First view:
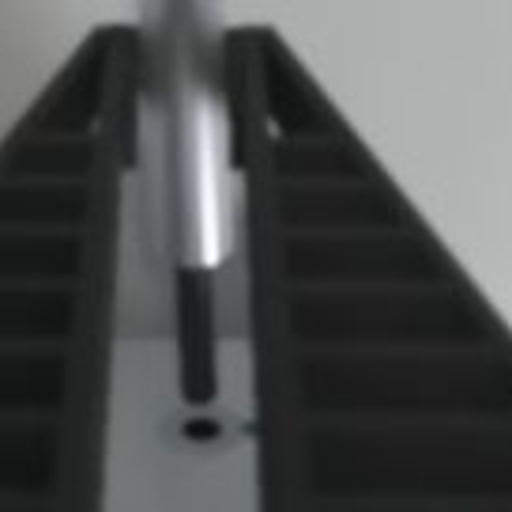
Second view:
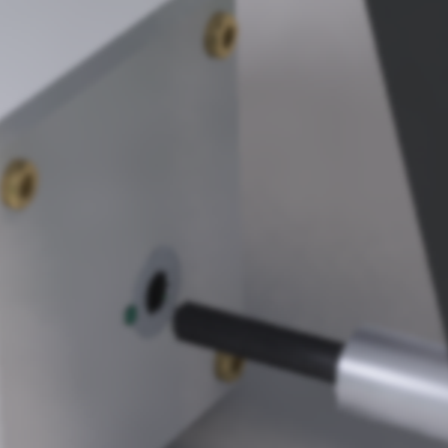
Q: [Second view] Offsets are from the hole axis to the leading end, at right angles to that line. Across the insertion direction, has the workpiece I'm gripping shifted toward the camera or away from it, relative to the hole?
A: It has shifted away from the camera.
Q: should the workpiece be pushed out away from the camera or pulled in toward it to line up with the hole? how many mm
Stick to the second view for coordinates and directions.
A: pulled in toward the camera, 1.5 mm
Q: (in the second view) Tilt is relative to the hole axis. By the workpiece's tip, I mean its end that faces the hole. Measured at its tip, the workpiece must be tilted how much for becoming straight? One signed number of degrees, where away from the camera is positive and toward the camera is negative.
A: +2.6°
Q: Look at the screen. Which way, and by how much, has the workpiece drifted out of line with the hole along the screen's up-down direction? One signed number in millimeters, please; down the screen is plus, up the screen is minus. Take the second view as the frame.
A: +1.9 mm
